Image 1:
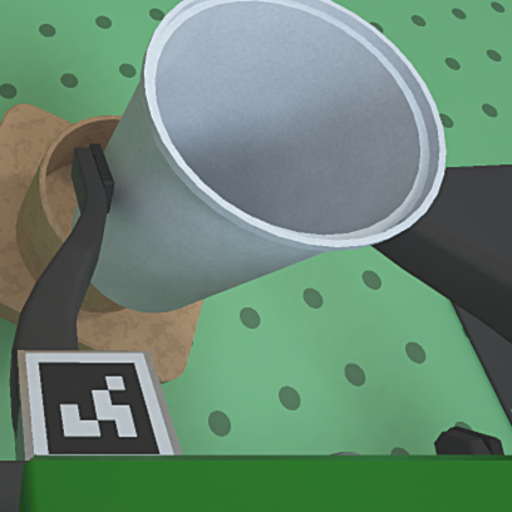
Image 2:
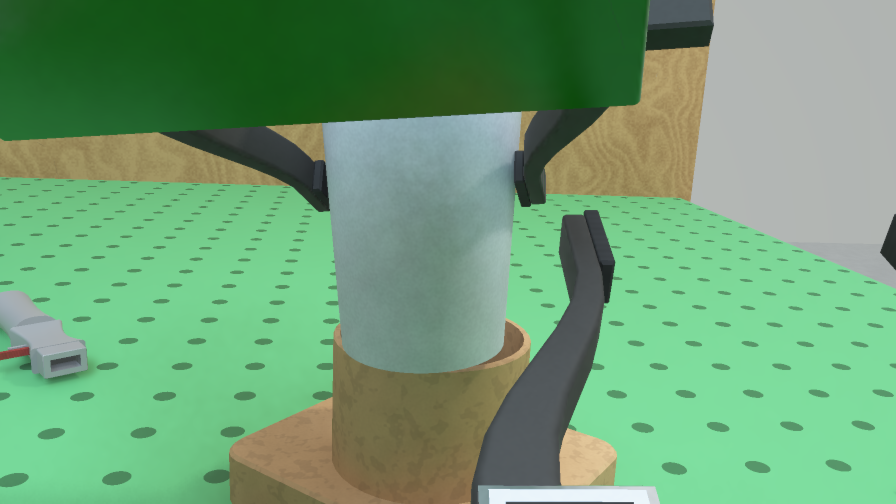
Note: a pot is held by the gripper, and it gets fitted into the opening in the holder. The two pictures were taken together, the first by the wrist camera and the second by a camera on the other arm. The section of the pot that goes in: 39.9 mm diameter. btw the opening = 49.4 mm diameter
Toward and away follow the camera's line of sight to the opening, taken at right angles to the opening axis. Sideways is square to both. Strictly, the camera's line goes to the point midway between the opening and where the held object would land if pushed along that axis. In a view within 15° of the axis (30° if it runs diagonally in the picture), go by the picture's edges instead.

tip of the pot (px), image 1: (143, 239)
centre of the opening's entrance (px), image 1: (128, 191)
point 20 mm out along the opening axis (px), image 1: (156, 157)
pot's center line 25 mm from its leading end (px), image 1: (181, 204)
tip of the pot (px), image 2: (423, 339)
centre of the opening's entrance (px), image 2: (432, 332)
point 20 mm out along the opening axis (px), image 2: (435, 261)
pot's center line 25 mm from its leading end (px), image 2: (422, 241)
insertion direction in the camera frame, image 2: [-0.05, 0.97, 0.23]
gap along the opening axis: 4 mm
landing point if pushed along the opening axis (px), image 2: (422, 354)
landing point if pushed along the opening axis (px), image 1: (138, 244)
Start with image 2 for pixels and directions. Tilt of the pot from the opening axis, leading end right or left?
right
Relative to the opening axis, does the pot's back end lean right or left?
left
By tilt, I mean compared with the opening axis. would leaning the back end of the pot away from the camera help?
yes
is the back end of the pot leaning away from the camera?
no
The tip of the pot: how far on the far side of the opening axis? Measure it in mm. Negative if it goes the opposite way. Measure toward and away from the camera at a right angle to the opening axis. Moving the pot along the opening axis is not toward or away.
-16
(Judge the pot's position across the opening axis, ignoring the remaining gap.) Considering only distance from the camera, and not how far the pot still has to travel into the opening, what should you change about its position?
Move it farther from the camera
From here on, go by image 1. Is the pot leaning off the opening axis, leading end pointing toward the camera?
no
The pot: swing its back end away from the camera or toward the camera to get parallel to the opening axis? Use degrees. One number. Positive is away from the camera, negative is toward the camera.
3.3
